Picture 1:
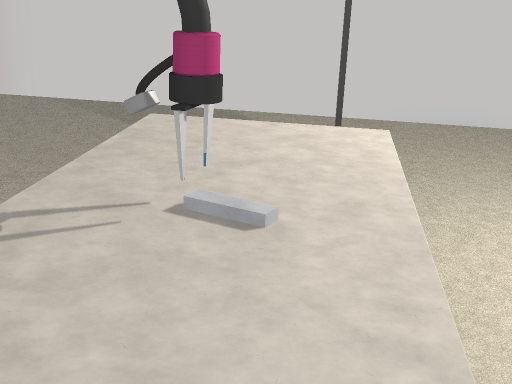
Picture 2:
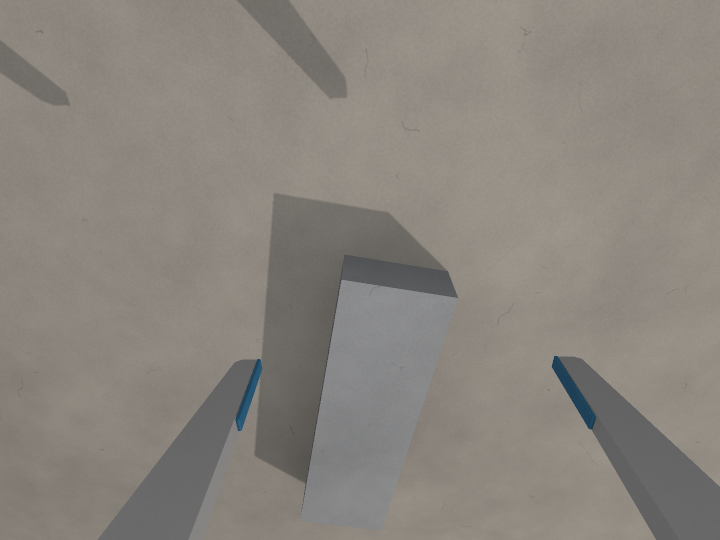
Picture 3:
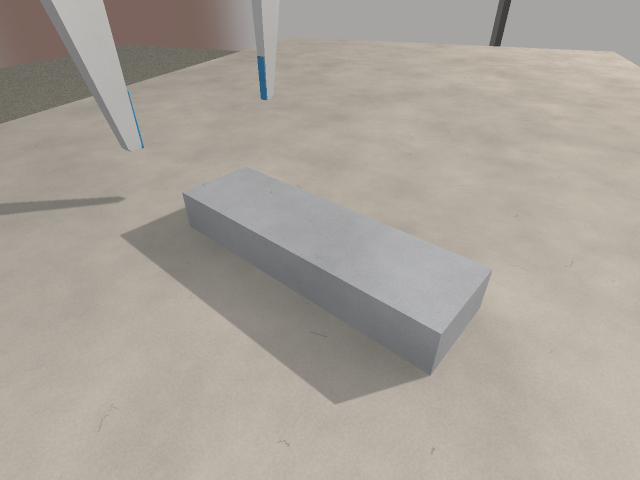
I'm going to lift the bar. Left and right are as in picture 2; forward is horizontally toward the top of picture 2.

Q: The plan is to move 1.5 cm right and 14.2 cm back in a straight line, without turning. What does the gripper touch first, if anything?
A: Nothing
